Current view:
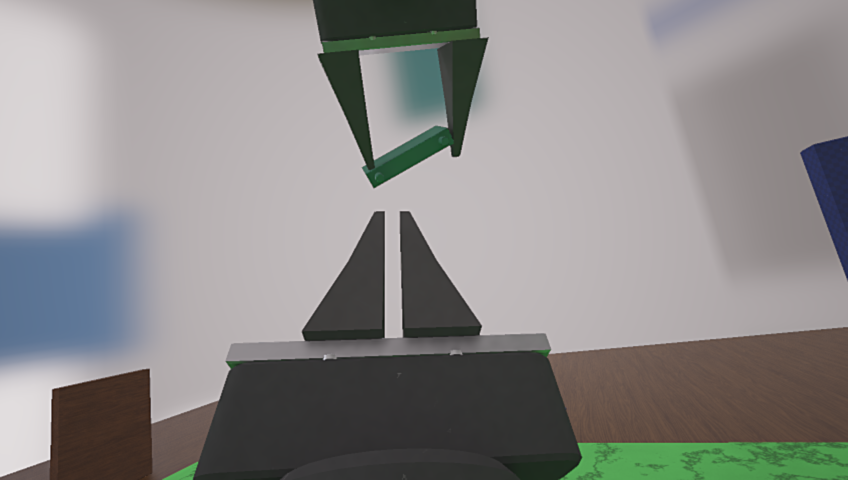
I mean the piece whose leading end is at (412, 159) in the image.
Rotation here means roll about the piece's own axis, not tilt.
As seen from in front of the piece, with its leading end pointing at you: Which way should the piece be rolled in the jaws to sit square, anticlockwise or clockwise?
clockwise
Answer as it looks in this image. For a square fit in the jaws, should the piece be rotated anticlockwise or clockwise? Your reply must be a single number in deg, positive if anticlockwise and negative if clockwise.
-21
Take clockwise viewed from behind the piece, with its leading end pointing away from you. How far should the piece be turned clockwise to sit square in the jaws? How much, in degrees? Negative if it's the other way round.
-21
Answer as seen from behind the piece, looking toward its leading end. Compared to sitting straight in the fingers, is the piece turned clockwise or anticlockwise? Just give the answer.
clockwise
